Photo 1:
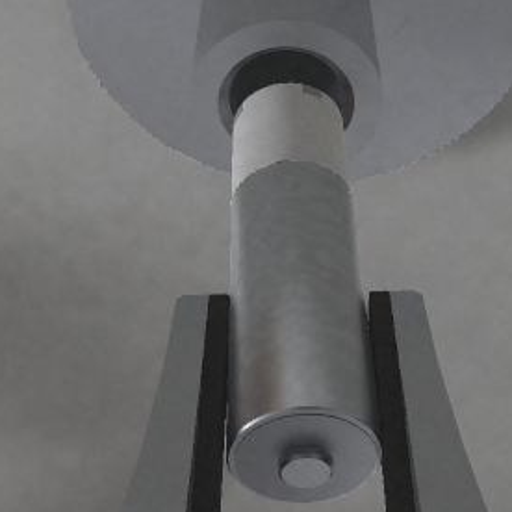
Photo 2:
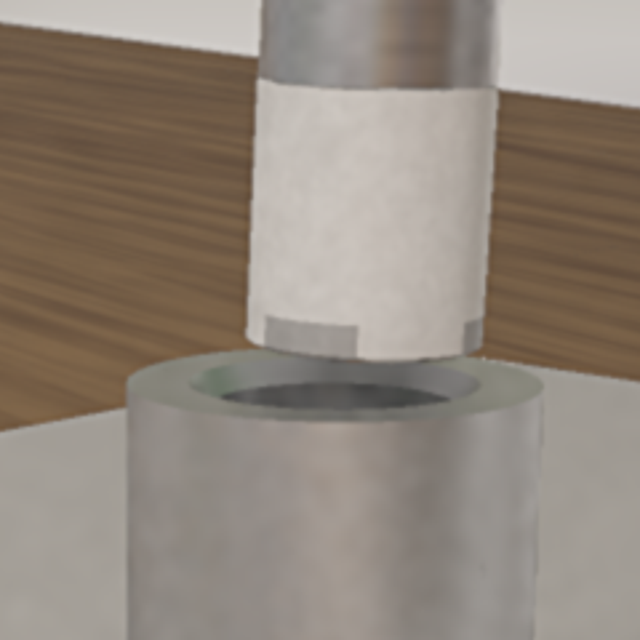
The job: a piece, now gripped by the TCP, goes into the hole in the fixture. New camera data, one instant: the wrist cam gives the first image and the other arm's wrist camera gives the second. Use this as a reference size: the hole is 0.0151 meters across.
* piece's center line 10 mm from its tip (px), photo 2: [372, 180]
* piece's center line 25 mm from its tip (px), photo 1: [295, 263]
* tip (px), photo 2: [363, 346]

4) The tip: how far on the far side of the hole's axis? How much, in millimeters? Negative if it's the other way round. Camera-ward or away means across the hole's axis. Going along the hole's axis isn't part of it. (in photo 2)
-0.4
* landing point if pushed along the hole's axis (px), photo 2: [362, 383]
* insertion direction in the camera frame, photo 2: [0.01, 0.95, 0.30]
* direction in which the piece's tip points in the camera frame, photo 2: [-0.02, 0.96, 0.29]
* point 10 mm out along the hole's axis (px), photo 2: [337, 218]
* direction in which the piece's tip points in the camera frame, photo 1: [-0.04, -0.57, 0.82]
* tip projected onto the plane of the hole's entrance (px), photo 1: [287, 115]
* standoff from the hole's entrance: 2.3 mm
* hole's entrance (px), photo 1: [286, 104]
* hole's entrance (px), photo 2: [334, 382]
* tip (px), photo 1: [287, 126]
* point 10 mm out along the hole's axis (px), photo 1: [286, 151]

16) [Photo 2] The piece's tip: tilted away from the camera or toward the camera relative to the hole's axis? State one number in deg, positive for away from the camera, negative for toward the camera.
-1

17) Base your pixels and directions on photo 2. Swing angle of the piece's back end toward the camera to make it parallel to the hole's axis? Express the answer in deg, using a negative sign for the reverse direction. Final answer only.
1

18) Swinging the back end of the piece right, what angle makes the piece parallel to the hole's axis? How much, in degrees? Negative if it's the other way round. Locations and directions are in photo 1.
-2

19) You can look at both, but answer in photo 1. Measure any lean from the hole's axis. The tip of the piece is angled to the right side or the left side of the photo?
It is angled to the left side.
